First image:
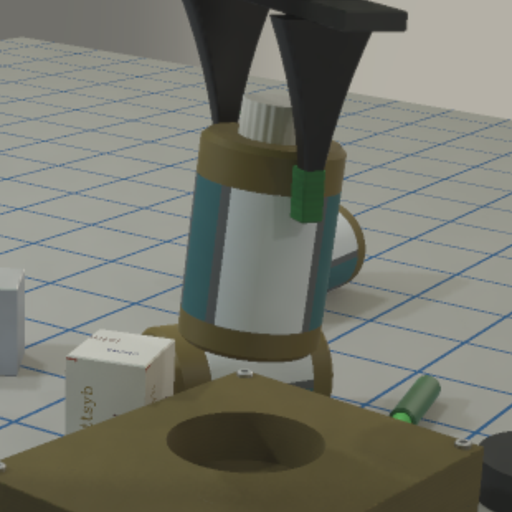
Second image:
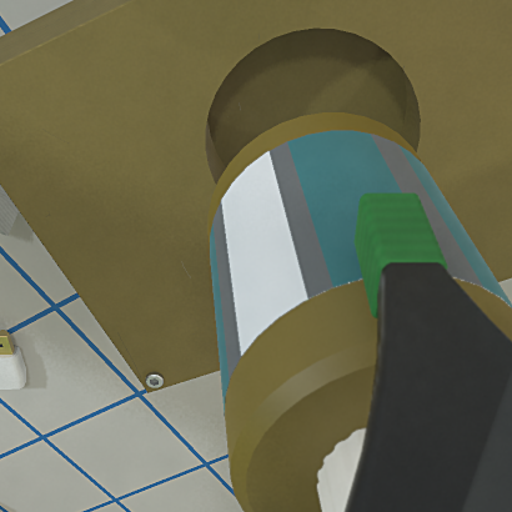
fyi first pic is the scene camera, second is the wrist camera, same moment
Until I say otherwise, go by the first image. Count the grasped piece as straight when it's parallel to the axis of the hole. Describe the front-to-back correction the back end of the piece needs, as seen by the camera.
Leaning toward the camera

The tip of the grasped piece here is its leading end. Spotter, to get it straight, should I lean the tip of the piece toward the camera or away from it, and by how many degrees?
Away from the camera, 2°
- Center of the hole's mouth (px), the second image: (312, 143)
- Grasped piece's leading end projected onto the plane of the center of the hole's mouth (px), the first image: (243, 442)
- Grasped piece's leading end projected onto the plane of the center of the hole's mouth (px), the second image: (305, 145)
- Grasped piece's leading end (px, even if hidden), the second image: (317, 217)
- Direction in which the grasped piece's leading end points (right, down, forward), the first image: [-0.16, 0.95, 0.28]
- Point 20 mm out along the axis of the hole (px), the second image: (318, 178)

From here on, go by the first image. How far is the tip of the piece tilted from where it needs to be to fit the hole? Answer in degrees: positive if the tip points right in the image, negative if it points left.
-4°
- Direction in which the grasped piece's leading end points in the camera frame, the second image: [-0.08, -0.66, 0.74]
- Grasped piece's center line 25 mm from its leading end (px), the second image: (340, 285)

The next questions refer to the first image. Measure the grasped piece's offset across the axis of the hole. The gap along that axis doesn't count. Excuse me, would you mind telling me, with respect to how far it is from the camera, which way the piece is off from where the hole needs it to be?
Too near the camera

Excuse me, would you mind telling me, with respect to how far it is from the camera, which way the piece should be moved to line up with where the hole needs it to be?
Farther from the camera
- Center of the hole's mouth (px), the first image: (246, 441)
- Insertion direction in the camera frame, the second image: [0.00, -0.66, 0.75]
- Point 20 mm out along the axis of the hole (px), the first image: (249, 386)
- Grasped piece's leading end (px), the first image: (248, 341)
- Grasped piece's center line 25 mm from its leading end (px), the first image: (257, 269)
